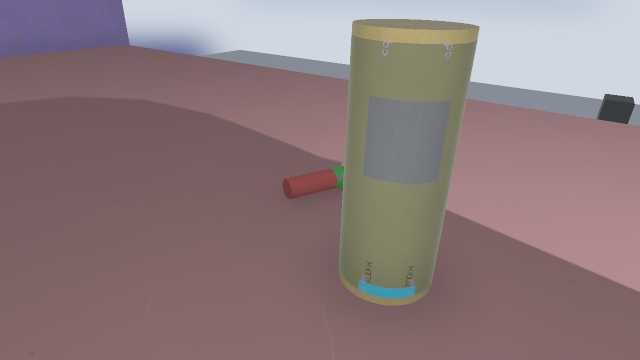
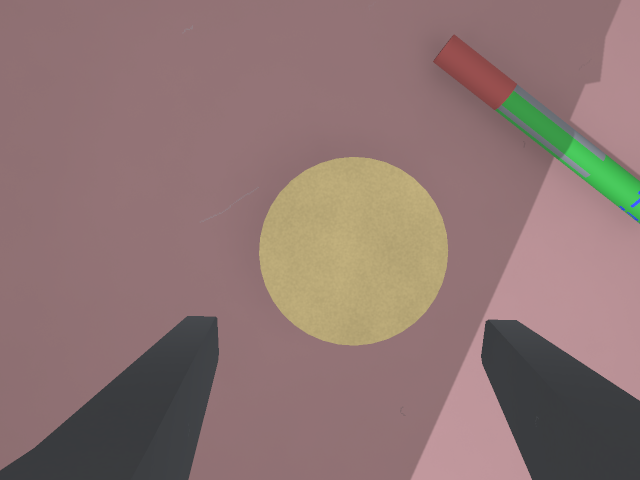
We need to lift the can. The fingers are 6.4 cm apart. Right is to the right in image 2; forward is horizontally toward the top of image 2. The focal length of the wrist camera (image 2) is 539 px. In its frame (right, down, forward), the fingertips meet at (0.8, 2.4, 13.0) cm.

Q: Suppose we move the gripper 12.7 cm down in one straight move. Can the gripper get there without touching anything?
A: Yes.

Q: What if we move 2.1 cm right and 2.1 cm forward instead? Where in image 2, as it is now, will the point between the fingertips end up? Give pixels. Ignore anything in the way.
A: (437, 251)
